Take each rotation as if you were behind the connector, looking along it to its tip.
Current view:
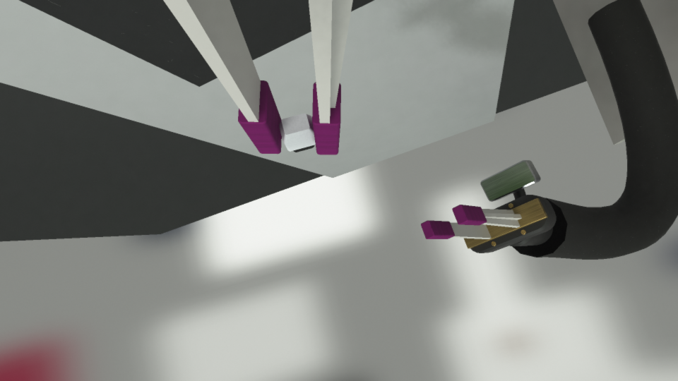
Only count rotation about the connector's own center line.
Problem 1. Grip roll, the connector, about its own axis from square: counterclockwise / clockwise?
Counterclockwise
